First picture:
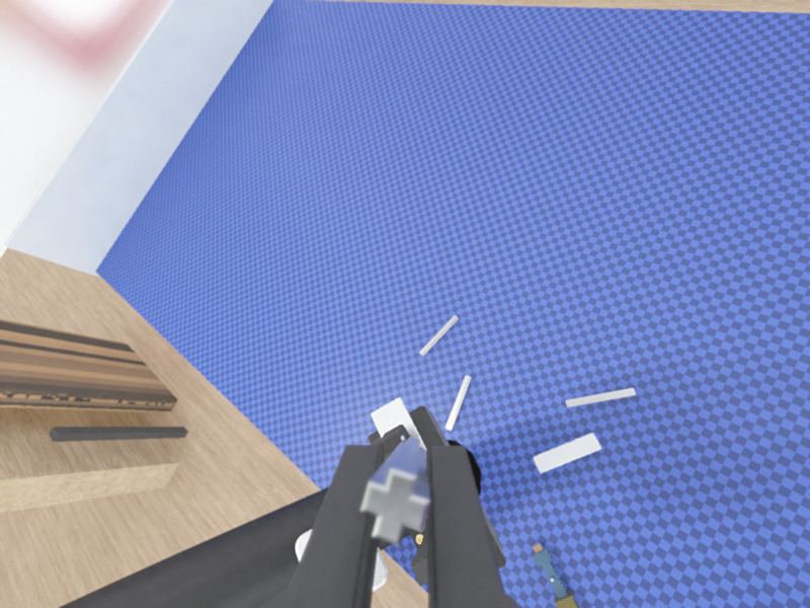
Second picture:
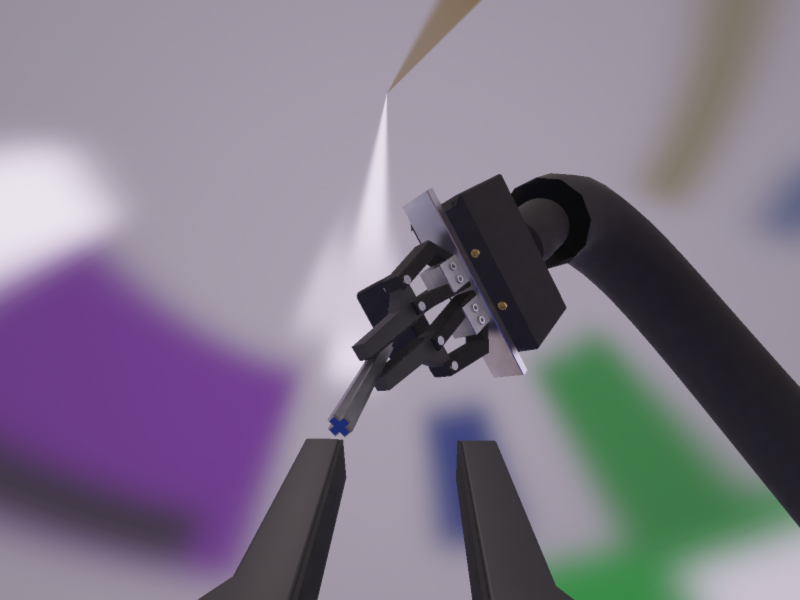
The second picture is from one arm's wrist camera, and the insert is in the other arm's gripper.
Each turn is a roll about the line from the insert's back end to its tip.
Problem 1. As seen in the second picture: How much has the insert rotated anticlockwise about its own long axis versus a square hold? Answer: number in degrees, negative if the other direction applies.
15.1
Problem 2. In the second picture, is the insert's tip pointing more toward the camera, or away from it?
Toward
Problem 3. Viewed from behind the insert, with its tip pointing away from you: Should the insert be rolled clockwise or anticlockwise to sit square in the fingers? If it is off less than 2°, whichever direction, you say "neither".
Anticlockwise
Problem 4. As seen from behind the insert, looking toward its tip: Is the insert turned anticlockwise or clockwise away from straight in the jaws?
Clockwise
